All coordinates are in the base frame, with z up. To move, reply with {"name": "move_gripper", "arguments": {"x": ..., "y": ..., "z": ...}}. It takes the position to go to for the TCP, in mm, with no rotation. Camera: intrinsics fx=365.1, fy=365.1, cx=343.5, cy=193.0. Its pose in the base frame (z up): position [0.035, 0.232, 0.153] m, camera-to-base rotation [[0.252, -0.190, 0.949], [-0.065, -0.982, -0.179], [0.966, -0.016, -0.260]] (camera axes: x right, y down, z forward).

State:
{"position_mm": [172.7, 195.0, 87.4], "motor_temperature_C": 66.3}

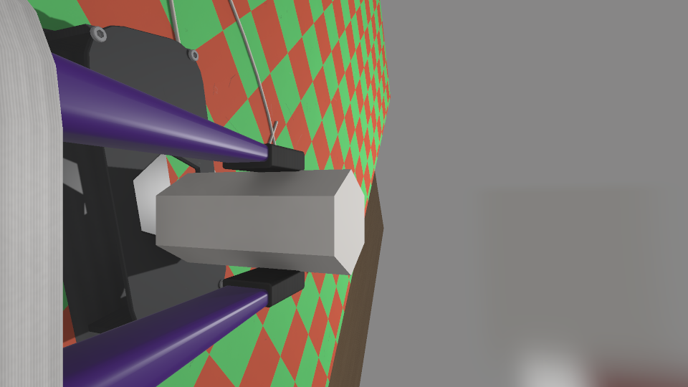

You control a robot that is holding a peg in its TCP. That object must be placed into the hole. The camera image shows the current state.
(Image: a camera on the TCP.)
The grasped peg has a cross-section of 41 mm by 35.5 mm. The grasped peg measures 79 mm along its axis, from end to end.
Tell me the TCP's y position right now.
195.0 mm
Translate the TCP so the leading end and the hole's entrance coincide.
{"name": "move_gripper", "arguments": {"x": 169.5, "y": 205.4, "z": 84.0}}
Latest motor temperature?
66.3 C
